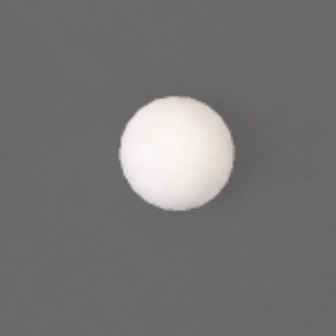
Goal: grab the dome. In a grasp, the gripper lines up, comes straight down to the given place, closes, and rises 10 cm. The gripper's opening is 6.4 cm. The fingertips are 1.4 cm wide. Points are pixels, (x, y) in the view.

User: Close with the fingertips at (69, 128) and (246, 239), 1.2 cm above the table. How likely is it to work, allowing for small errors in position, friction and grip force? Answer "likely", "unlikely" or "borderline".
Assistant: unlikely
